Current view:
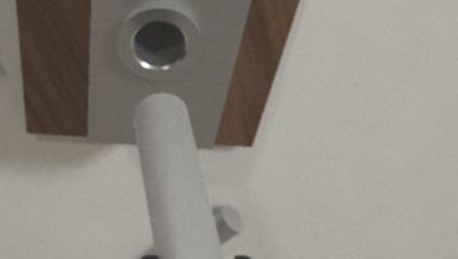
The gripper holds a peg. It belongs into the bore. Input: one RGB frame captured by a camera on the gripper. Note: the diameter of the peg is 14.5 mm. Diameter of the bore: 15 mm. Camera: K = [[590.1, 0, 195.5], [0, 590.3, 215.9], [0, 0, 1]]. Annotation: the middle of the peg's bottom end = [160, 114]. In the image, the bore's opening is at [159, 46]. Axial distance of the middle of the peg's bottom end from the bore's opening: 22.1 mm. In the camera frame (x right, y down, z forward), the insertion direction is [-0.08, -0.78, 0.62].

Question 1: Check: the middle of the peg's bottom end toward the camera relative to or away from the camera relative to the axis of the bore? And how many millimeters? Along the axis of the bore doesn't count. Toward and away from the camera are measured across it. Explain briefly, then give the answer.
Tip at [160, 114], bore at [159, 46]
Gap along the axis ≈ 22.1 mm
Pushed straight in, it lands at [156, 62]
Its miss has a component of 16.2 px away from the camera
Scale that way ≈ 2.95 px/mm
Offset = 16.2 / 2.95 = 5.5 mm
So: away, 5.5 mm
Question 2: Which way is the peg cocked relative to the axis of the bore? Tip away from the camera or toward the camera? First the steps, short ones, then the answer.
If it were straight, the peg would be seen about 42° from end-on
It's seen about 44° from end-on
Its tail end leans 44 - 42 = 2° away from the camera, so its tip points toward the camera
So: toward
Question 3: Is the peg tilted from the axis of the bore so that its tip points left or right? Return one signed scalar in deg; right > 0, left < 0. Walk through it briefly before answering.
Tip at [160, 114]
30 mm back along its center line: [178, 202]
If it were straight, that would be at [165, 201]
The difference has a component of 12.7 px right
At about 4.28 px/mm, that's 12.7 / 4.28 = 3.0 mm
Its tail end leans asin(3.0 / 30) = 6° that way, so its tip points left
So: -6
